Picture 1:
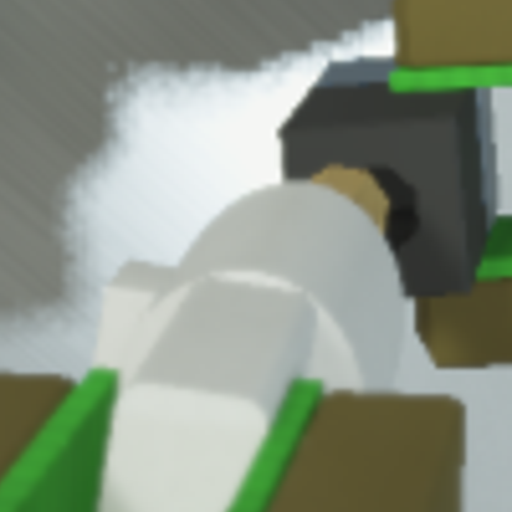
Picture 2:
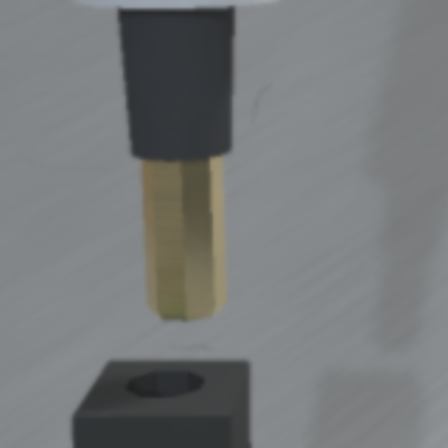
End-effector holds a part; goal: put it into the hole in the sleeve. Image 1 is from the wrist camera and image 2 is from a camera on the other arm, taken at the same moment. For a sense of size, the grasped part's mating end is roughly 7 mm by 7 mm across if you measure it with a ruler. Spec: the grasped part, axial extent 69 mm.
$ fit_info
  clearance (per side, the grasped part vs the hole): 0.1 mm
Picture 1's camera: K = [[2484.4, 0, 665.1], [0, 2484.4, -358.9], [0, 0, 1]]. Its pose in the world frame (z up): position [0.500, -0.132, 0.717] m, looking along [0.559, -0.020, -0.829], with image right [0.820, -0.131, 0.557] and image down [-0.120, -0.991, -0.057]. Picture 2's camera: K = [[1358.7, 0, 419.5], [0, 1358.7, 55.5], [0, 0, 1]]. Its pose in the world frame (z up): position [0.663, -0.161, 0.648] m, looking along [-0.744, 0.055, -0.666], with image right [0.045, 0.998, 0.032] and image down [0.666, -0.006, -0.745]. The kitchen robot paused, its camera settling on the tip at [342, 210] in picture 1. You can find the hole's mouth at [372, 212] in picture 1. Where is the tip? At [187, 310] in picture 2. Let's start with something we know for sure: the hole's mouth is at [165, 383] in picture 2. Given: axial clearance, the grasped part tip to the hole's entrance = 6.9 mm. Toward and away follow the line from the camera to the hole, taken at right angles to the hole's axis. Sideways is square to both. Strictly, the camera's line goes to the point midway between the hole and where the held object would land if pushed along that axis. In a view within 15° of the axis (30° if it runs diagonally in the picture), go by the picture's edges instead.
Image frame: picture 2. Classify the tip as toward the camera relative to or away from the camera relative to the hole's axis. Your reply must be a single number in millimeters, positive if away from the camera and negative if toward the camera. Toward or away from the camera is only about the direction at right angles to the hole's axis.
0.9
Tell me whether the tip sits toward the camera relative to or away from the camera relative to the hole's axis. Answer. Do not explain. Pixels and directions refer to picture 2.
Away
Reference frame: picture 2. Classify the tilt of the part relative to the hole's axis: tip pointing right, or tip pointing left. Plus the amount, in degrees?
Right, 1°
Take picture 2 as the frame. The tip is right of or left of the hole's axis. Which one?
Right
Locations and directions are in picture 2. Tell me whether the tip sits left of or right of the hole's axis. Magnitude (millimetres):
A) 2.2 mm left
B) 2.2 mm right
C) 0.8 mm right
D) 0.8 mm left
B
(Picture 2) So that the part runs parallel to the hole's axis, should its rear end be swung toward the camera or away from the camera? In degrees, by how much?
Away, 1°
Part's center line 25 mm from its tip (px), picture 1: [295, 307]
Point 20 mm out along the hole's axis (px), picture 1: [335, 282]
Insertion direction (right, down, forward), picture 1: [0.02, -0.02, 1.00]
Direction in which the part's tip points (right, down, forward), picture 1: [0.00, -0.03, 1.00]
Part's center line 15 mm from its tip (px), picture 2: [181, 157]
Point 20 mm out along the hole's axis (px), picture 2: [160, 178]
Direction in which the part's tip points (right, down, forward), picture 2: [0.01, 0.99, 0.13]
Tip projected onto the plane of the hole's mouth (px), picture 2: [188, 379]
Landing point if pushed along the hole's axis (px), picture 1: [355, 188]
